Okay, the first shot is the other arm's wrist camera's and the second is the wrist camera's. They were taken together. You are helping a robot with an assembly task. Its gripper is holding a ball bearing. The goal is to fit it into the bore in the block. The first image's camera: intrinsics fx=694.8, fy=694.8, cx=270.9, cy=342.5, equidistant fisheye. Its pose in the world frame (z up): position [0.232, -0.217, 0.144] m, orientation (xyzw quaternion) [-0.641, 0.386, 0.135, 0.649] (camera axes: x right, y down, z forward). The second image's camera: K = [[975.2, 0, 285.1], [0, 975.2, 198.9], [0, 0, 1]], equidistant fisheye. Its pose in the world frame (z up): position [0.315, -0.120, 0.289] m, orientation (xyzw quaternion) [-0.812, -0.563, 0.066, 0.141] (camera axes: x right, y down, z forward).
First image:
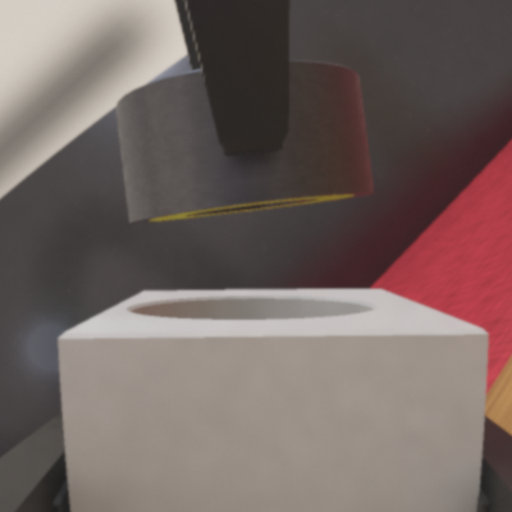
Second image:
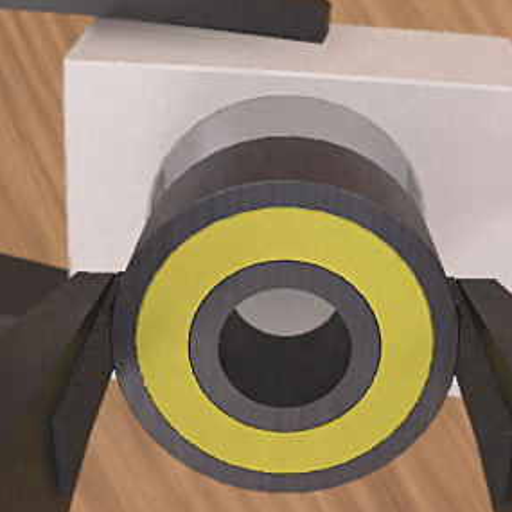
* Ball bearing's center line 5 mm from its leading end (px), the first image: (248, 180)
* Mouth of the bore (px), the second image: (285, 229)
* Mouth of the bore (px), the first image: (251, 305)
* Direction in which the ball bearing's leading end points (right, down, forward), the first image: [0.12, 0.98, 0.16]
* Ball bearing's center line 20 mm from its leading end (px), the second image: (284, 343)
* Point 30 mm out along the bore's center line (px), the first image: (250, 143)
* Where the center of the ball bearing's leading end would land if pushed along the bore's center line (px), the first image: (252, 305)
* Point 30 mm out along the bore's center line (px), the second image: (285, 325)
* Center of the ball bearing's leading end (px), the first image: (251, 207)
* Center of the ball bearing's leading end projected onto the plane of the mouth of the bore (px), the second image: (285, 229)
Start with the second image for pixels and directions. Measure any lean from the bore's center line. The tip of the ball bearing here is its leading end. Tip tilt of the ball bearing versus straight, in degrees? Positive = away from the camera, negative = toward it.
+7°
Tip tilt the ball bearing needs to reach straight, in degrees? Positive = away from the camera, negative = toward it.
-7°
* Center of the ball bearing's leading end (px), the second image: (285, 283)
